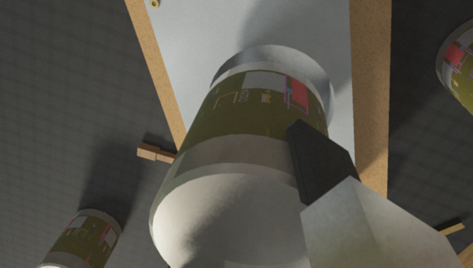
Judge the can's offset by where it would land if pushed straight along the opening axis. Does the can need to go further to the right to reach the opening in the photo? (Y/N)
Y
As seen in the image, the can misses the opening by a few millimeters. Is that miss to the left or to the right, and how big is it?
To the left, 3.0 mm
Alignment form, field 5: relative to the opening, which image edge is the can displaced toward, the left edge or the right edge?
Left edge
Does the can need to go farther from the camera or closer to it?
Farther from the camera, by 1.9 mm.
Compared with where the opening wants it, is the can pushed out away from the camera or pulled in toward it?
Pulled in
